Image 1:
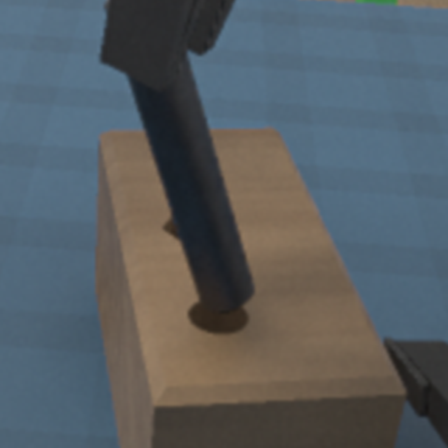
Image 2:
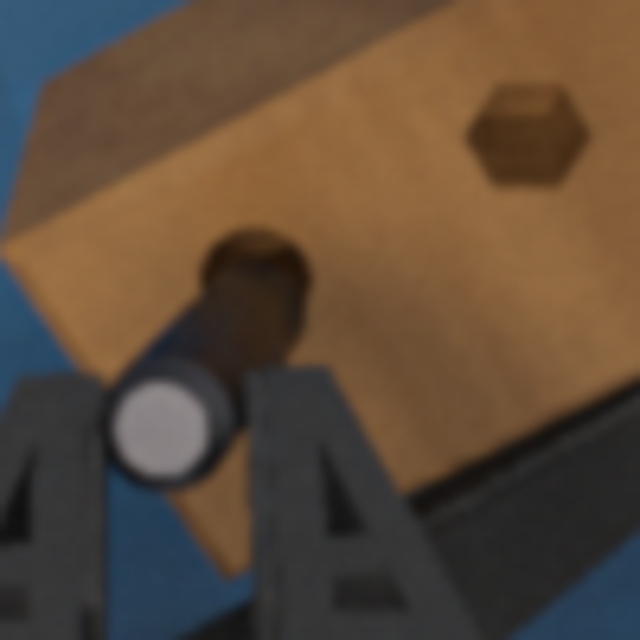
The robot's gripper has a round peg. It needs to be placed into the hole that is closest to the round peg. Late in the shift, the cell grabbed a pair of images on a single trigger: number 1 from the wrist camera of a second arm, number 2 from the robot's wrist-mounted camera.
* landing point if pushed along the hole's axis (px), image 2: (256, 295)
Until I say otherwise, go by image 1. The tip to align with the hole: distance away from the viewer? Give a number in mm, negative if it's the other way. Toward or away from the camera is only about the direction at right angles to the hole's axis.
0.3
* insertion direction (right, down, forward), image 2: [0.04, -0.35, 0.93]
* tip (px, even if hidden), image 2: (255, 312)
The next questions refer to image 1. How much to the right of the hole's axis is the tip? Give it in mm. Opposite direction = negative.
1.3
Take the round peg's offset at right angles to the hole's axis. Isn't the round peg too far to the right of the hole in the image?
Yes
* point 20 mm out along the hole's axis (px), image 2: (247, 415)
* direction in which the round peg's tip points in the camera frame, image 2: [0.13, -0.03, 0.99]
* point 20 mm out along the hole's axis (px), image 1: (231, 187)
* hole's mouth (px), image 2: (255, 279)
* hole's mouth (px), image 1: (218, 315)
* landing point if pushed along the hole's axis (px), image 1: (227, 318)
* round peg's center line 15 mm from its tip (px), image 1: (200, 206)
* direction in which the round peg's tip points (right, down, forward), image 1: [0.28, 0.82, 0.51]
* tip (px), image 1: (229, 302)
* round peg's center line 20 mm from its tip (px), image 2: (219, 357)
